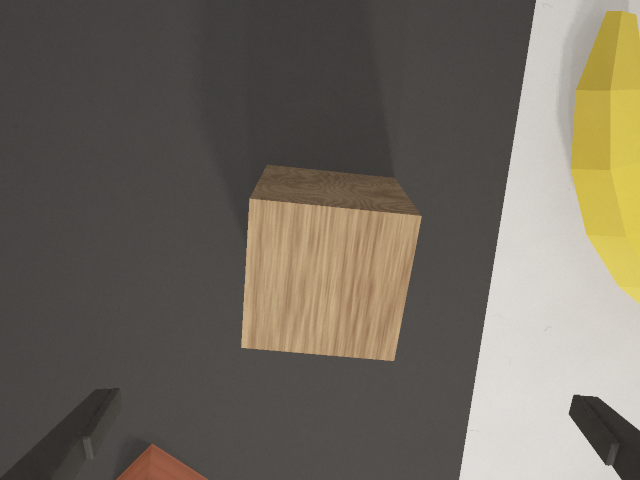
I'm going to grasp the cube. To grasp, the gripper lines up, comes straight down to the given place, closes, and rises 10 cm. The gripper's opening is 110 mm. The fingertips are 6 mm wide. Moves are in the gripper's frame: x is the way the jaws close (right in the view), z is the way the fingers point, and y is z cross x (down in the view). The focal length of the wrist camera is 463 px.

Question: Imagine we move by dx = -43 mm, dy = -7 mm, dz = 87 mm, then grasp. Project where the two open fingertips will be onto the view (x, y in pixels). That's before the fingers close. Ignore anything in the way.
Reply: (98, 242) and (363, 247)

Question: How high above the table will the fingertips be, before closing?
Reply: 18 mm

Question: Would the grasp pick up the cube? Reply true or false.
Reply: false
